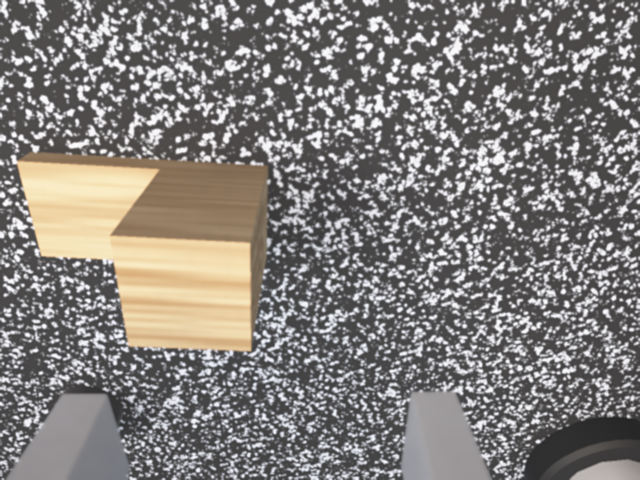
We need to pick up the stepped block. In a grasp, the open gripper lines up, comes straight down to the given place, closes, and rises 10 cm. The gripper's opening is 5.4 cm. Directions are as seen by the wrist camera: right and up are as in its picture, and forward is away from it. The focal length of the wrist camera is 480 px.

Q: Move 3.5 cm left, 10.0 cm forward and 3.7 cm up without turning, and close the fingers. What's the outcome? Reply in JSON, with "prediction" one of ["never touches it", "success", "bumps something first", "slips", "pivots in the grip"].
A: {"prediction": "success"}
